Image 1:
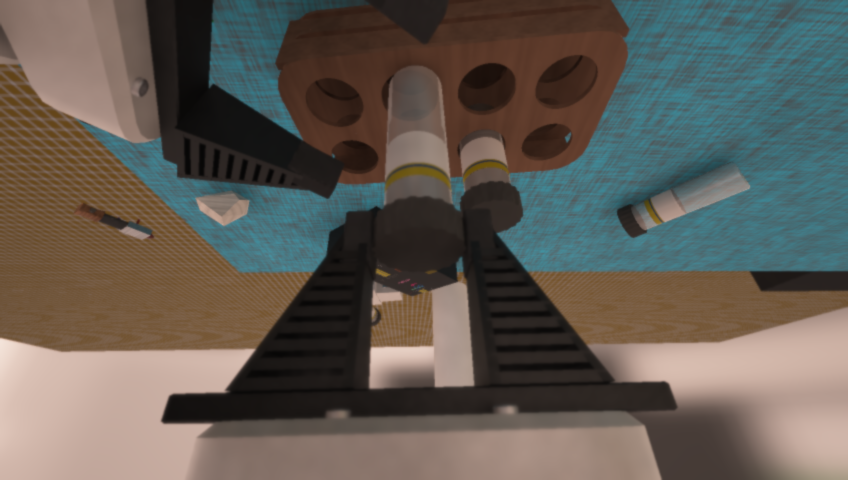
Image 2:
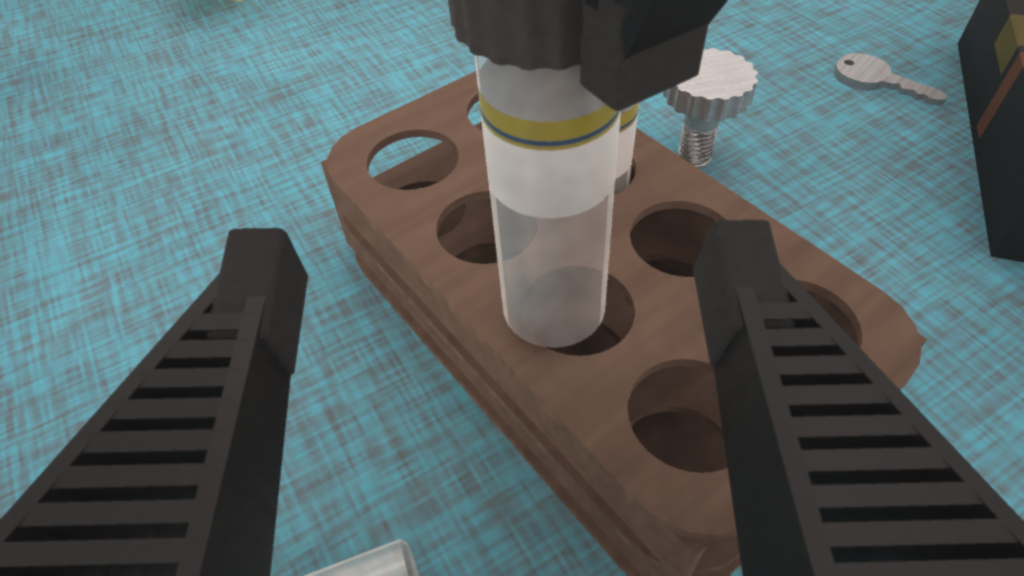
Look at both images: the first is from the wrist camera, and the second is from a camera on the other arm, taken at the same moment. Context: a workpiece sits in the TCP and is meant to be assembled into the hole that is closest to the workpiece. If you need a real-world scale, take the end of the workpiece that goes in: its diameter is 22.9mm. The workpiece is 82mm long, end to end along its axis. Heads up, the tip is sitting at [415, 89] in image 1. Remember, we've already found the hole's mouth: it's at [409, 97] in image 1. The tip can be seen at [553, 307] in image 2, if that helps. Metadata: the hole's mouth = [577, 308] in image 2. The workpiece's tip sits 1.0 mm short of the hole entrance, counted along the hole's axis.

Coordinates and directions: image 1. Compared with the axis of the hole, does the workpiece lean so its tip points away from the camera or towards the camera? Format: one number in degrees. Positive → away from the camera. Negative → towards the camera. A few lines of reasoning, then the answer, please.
If it were straight, the workpiece would be seen about 35° from end-on
It's seen about 34° from end-on
Its rear end leans 35 - 34 = 1° towards the camera, so its tip points away from the camera
Final answer: 1
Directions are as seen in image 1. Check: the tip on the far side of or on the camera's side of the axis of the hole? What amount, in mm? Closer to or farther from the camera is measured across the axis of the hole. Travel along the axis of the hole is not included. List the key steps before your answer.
Image 1: tip at [415, 89], hole at [409, 97]
Image 2: tip at [553, 307], hole at [577, 308]
Let g be the gap along the axis, d the offset away from image 1's camera, and s the offset to the right in image 1
s ≈ 2.5 mm
In image 1 it looks -3.3 mm out along the axis: 0.59 g + 0.81 d - 0.01 s = -3.3
In image 2 it looks -5.4 mm across the axis (right is positive): 0.78 d - 0.62 s = -5.4
Solving: g = 1.2 mm, d = -4.9 mm
Final answer: 4.9 mm to the camera's side
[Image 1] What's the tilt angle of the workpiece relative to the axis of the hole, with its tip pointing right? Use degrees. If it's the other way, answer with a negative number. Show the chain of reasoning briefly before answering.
Tip at [415, 89]
50 mm back along its center line: [417, 175]
If it were straight, that would be at [416, 177]
The difference has a component of 0.7 px right
At about 2.78 px/mm, that's 0.7 / 2.78 = 0.3 mm
Its rear end leans asin(0.3 / 50) = 0° that way
Final answer: 0
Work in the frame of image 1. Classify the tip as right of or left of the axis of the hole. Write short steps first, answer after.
Tip at [415, 89], hole at [409, 97]
Gap along the axis ≈ 1.0 mm
Pushed straight in, it lands at [415, 88]
Its miss has a component of 5.7 px right
Scale that way ≈ 2.24 px/mm
Offset = 5.7 / 2.24 = 2.5 mm
Final answer: Right
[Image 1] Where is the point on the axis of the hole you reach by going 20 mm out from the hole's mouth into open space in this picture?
[409, 128]
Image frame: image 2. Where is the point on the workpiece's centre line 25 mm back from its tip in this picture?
[552, 231]
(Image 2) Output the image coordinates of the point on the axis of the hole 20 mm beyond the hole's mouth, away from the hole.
[581, 249]
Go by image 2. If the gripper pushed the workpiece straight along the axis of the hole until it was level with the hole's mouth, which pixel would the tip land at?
[553, 310]
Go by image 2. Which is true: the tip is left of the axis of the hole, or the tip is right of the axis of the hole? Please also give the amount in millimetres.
5.4 mm left
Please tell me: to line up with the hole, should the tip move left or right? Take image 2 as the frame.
Right
